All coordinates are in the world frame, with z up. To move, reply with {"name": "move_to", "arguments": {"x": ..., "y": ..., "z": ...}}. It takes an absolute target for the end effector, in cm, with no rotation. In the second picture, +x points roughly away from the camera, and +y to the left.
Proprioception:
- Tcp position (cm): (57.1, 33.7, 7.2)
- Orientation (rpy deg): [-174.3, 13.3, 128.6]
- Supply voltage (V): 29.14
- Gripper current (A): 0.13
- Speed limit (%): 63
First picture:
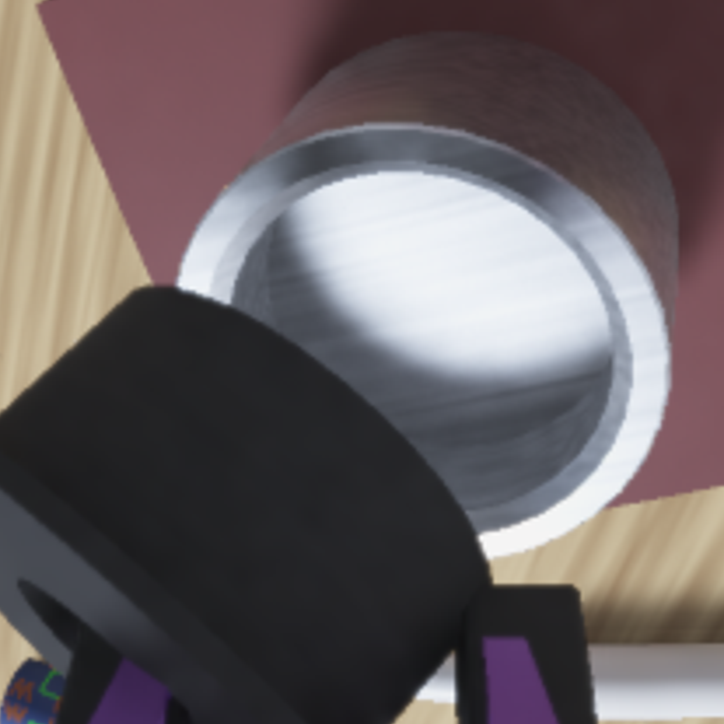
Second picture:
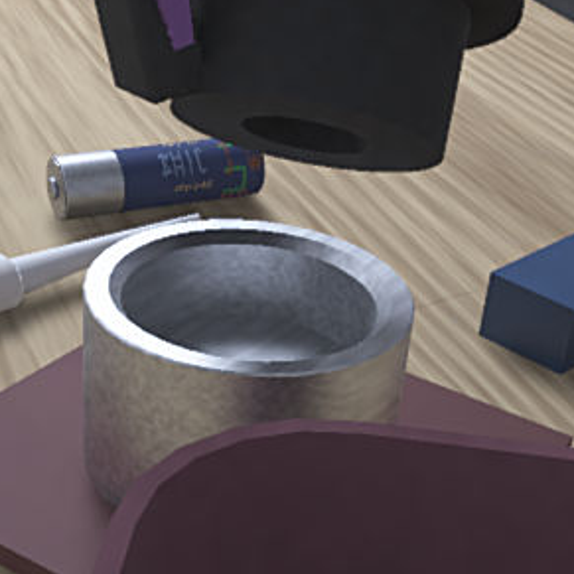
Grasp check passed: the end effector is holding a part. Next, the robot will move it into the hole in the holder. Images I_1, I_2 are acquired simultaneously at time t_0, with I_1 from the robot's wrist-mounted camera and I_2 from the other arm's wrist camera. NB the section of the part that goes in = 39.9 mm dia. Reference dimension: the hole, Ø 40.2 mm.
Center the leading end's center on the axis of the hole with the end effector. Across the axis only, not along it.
{"name": "move_to", "arguments": {"x": 57.2, "y": 34.3, "z": 7.2}}
